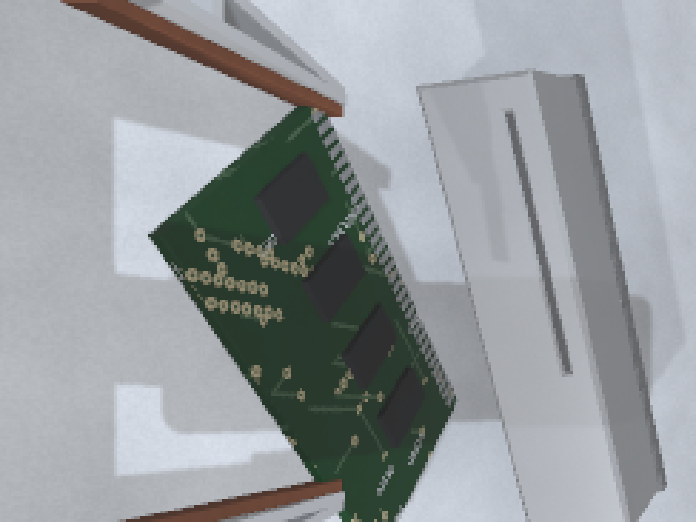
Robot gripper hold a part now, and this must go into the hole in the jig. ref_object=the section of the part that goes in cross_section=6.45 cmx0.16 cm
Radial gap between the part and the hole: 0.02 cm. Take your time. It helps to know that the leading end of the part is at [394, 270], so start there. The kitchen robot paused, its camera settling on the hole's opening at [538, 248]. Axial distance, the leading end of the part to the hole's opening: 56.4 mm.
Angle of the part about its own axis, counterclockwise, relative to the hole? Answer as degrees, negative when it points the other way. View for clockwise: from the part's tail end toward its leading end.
-8
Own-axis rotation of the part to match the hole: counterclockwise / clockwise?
Counterclockwise
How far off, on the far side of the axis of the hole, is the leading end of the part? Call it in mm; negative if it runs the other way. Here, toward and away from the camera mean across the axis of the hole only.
0.7
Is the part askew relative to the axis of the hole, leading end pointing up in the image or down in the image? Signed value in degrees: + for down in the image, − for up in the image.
-27
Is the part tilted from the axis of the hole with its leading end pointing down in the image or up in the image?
Up
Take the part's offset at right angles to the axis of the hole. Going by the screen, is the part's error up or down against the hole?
The error is up on the screen.
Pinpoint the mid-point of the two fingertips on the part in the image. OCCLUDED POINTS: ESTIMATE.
[332, 298]
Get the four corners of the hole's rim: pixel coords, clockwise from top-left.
[504, 116], [512, 115], [569, 369], [562, 370]
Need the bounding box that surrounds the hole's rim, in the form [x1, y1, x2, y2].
[504, 115, 569, 370]
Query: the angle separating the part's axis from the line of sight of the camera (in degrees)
43 degrees
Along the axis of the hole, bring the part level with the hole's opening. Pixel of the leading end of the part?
[531, 235]
